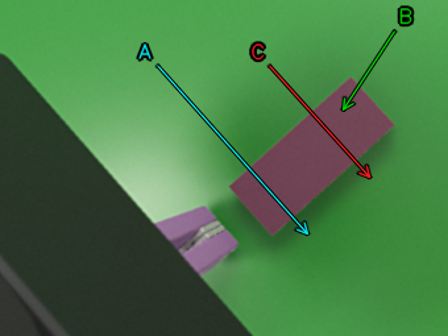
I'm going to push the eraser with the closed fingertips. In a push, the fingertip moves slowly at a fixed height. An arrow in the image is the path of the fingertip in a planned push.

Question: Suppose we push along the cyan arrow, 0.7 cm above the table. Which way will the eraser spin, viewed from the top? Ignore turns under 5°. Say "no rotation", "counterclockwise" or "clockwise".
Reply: counterclockwise
